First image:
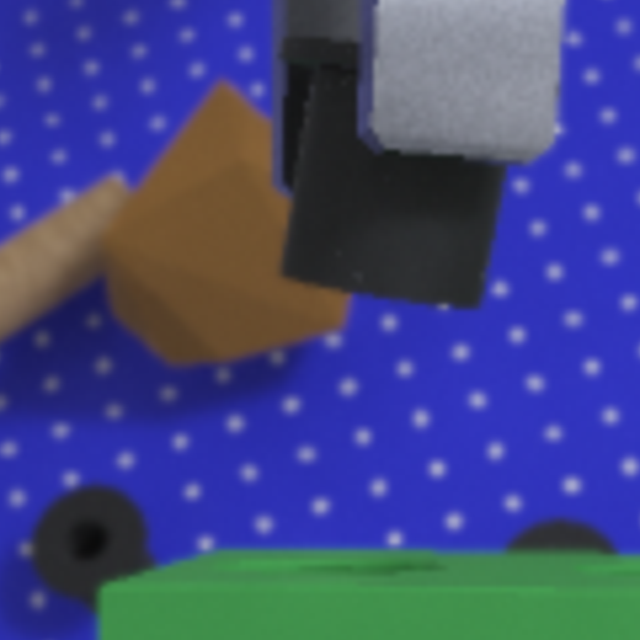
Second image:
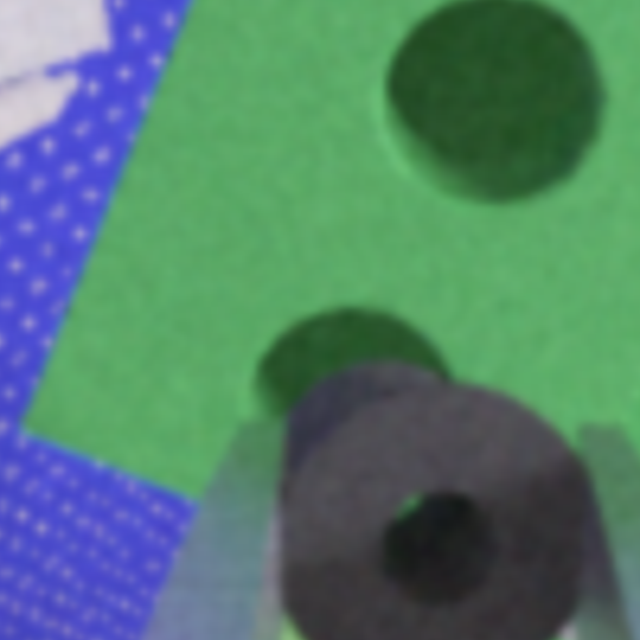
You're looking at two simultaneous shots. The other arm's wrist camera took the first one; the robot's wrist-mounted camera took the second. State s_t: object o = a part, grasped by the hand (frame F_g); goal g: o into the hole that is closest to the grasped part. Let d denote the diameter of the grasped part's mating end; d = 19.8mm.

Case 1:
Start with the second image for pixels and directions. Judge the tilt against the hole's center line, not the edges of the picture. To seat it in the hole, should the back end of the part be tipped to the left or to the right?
left
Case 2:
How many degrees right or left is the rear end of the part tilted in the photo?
13° right.
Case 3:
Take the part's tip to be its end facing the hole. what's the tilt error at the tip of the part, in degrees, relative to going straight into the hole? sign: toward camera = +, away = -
-5°
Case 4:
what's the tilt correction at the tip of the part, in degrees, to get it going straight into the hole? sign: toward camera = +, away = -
+5°
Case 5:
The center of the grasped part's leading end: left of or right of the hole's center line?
Right
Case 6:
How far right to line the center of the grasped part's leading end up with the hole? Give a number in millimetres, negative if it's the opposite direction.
-2.8
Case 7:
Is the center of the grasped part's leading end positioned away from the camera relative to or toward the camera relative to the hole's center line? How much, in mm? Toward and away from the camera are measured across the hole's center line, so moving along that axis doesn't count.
Toward, 4.2 mm
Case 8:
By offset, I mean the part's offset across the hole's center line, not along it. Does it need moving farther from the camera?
Yes.
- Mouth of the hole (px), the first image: (327, 565)
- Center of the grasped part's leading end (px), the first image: (380, 289)
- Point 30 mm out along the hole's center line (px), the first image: (331, 258)
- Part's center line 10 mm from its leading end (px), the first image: (398, 187)
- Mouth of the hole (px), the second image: (350, 408)
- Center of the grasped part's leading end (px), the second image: (377, 468)
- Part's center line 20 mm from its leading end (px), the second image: (432, 538)
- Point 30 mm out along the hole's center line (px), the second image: (343, 523)
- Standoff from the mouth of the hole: 26.8 mm
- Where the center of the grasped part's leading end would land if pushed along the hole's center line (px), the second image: (379, 371)
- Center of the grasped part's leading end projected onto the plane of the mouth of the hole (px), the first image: (376, 566)
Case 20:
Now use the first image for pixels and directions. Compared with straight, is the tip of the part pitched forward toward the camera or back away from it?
The tip is pitched back away from the camera.
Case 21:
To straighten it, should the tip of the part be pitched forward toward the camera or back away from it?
The tip should be pitched forward toward the camera.
